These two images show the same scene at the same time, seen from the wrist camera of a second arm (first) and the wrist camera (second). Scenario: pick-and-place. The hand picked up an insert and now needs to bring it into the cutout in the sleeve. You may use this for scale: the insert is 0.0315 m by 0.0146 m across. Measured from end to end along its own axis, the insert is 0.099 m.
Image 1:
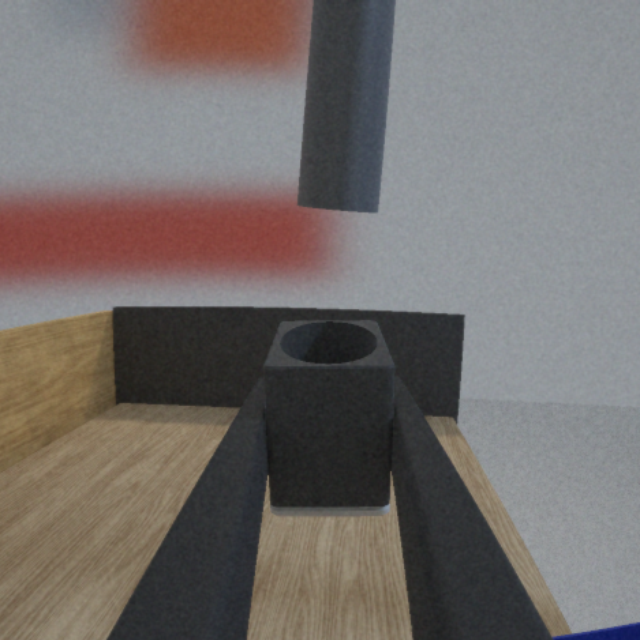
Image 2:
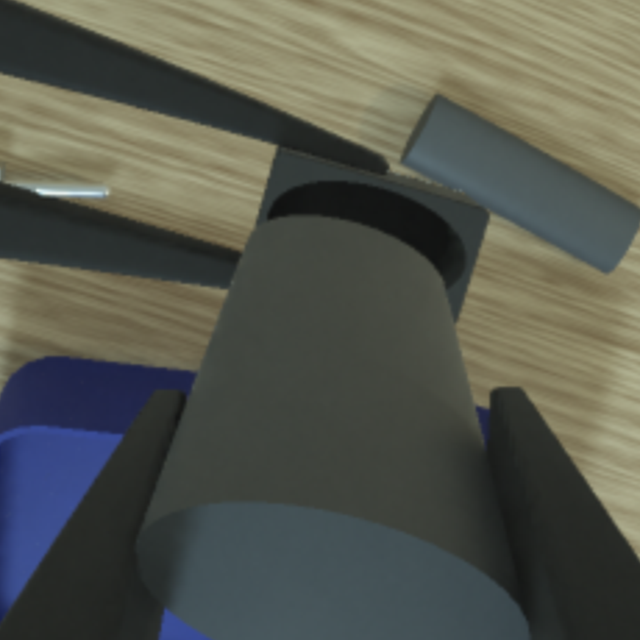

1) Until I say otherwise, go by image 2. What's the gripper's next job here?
Tilt the insert's rear end 3° to the right and 5° toward the top of the picture, pivoting on its tip. Move the insert 4.7 mm to the right. Then push it straight in.
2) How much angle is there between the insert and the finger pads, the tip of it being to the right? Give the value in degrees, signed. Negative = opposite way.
1
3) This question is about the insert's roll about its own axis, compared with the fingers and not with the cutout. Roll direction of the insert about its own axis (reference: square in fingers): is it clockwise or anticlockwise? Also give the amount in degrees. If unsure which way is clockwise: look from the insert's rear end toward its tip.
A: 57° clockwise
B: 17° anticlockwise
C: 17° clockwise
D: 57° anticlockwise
C
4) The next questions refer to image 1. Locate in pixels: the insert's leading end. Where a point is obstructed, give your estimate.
(337, 208)
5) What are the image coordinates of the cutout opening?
(328, 339)
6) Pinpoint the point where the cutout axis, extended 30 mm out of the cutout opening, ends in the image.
(326, 186)
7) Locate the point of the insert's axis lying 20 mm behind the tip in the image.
(346, 101)
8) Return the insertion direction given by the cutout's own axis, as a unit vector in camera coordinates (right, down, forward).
[0.02, 0.94, 0.35]
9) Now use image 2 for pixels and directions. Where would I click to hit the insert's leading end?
(346, 268)
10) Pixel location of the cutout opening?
(367, 240)
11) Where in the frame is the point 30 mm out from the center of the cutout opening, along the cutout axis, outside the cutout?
(378, 268)
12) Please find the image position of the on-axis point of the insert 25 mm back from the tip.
(344, 316)
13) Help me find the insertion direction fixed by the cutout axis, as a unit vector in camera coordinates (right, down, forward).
[-0.02, -0.32, 0.95]
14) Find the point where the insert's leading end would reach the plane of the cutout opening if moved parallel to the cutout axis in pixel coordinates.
(340, 244)
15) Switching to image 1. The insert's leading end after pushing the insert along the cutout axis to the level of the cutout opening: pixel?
(339, 344)
